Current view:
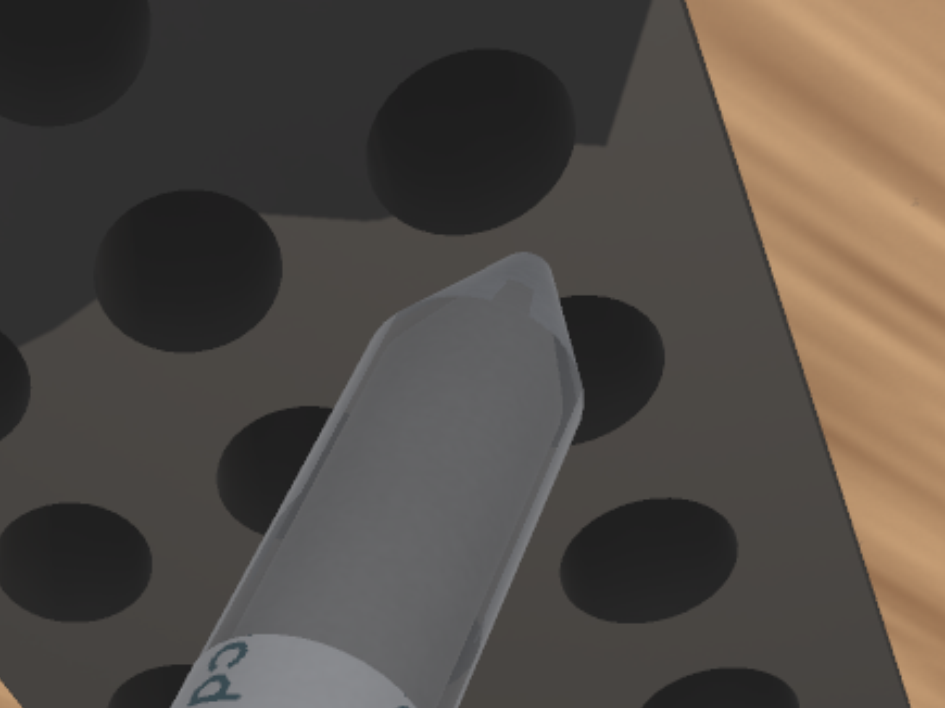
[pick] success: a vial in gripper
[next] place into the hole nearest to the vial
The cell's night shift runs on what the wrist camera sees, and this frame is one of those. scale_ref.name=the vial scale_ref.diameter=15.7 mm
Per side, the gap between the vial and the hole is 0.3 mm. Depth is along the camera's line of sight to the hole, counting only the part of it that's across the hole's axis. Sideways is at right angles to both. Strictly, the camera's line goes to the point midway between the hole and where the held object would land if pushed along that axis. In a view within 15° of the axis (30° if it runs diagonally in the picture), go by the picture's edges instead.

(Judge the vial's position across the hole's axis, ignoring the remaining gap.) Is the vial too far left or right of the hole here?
right
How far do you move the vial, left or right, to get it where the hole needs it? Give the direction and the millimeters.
2.2 mm left
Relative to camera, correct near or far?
Near
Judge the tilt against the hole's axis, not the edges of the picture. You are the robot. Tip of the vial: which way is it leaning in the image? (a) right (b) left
a
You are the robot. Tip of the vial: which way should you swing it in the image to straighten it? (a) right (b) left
b
